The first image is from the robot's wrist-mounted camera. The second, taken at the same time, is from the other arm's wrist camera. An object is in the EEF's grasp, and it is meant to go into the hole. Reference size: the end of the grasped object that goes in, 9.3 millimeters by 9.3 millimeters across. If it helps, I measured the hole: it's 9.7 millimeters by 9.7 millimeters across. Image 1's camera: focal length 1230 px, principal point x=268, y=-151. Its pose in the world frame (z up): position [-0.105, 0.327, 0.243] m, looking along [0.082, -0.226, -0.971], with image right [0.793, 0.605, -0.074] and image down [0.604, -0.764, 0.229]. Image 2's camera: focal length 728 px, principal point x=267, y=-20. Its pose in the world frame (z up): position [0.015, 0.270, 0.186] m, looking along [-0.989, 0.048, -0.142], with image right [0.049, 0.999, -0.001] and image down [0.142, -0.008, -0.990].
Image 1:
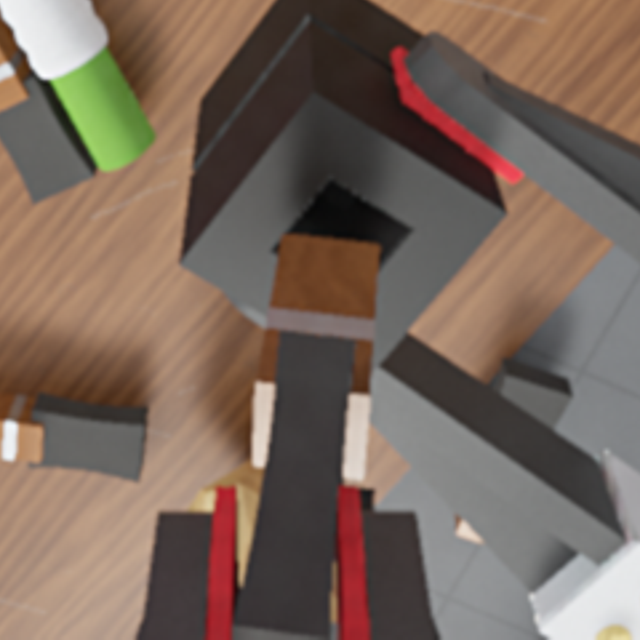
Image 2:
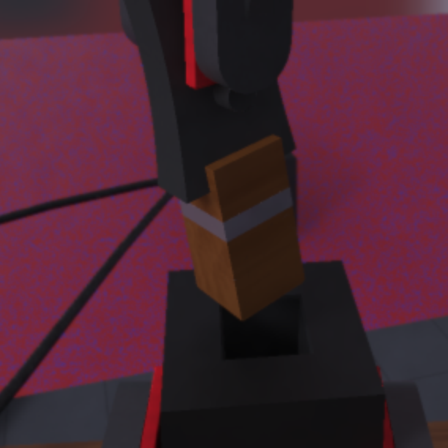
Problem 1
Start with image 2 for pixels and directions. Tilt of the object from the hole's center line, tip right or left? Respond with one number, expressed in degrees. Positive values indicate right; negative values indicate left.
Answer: 9

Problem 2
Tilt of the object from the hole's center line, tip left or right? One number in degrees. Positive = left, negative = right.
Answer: -9

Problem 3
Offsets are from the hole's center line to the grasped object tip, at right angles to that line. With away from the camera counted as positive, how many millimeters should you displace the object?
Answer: -0.8 mm

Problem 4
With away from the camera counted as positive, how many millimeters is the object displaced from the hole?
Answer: 0.8 mm

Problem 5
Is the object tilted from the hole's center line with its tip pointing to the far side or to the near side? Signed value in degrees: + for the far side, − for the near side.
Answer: -2

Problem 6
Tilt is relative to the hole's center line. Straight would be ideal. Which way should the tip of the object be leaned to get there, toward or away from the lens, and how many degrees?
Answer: Away from the lens, 2°

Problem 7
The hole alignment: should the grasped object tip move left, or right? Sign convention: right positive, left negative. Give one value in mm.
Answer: 1.5

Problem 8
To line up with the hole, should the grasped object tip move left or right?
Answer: right

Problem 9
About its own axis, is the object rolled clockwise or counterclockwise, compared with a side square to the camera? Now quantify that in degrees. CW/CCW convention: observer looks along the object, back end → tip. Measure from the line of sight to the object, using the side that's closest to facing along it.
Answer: 30° counterclockwise

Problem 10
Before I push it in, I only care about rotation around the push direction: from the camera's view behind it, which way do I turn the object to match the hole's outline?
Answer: Clockwise

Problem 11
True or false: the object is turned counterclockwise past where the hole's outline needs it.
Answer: True
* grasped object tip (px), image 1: x=328, y=275
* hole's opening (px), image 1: x=342, y=239
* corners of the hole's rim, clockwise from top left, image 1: x=330, y=180, x=410, y=229, x=353, y=297, x=274, y=250
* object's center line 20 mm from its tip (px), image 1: x=308, y=447
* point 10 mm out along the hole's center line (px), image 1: x=347, y=304
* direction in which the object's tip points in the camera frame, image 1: [0.13, -0.38, 0.92]
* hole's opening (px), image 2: x=264, y=325
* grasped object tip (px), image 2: x=251, y=285
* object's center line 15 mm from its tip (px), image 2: x=229, y=171
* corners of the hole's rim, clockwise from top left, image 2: x=221, y=301, x=298, y=296, x=310, y=351, x=224, y=357
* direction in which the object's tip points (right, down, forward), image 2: [0.16, 0.97, 0.20]
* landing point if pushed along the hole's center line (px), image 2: x=251, y=321
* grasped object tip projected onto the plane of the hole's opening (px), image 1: x=326, y=245

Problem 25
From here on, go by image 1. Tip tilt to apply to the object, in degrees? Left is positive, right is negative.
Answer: +7°

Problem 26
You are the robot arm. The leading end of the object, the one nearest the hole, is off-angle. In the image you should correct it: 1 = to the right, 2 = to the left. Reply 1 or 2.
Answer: 2
